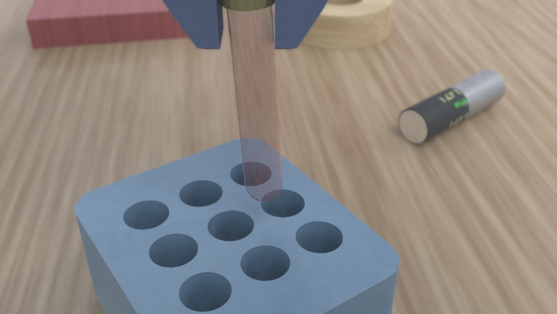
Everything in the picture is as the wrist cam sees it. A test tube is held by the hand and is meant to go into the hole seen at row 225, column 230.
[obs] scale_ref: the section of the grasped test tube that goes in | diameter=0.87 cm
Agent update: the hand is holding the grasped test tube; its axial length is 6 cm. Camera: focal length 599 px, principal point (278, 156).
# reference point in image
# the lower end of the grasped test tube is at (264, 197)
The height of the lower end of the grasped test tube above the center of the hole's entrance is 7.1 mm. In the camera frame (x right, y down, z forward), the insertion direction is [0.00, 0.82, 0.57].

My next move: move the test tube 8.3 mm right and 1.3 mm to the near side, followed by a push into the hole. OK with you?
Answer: Not yet. That move goes the wrong way. Swing the test tube's tail end 3° right, pivoting on its tip. Move the test tube 8.3 mm left and 1.3 mm to the near side. Then push it straight in.
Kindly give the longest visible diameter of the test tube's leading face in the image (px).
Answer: 17
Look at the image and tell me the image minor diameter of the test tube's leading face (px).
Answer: 10
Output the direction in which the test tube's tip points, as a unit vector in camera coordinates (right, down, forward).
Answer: [0.05, 0.82, 0.57]
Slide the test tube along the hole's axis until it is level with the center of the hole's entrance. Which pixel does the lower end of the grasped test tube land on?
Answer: (265, 220)
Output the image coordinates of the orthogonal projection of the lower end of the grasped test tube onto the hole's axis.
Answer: (229, 202)
